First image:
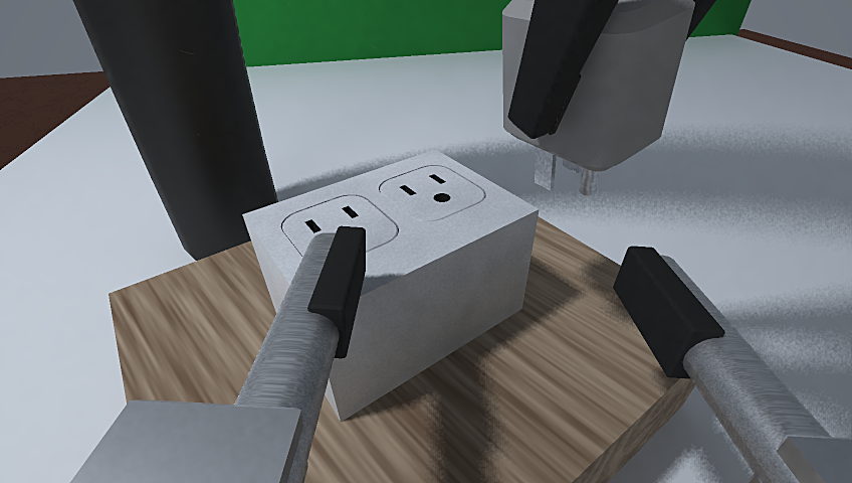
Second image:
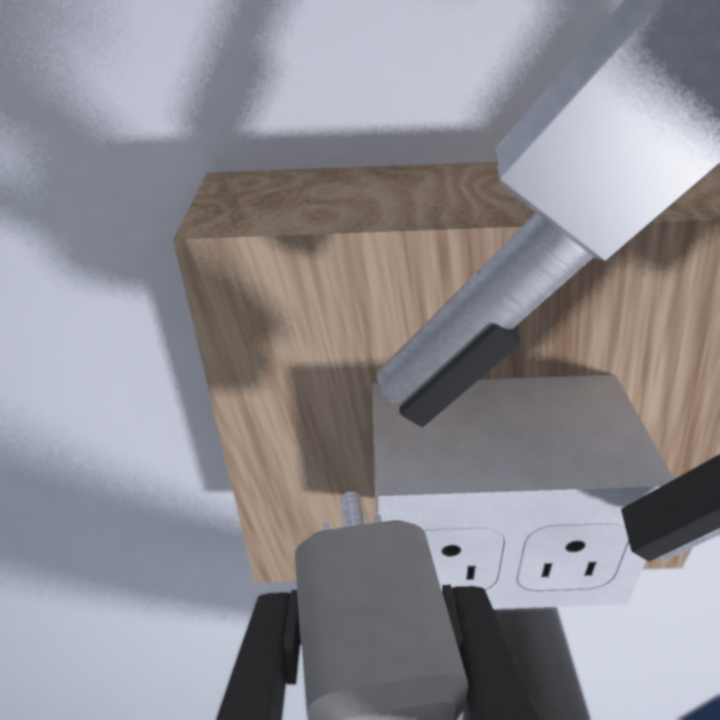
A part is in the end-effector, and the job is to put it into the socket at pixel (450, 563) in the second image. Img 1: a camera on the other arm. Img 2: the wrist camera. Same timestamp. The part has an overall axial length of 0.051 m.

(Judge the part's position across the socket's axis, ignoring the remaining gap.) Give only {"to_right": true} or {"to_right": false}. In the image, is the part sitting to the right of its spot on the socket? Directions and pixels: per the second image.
{"to_right": false}
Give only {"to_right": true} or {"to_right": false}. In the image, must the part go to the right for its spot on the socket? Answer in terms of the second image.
{"to_right": true}
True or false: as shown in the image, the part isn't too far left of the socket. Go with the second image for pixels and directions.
False
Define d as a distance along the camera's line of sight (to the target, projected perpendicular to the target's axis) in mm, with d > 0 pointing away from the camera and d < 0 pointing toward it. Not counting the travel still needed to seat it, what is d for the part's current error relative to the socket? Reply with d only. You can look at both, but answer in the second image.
-37
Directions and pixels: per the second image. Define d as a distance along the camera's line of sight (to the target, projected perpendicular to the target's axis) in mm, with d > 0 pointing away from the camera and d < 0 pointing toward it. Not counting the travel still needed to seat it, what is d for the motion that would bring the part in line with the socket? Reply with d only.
37
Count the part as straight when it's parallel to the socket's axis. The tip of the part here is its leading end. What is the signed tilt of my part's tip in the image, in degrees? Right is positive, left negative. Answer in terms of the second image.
-7.4°
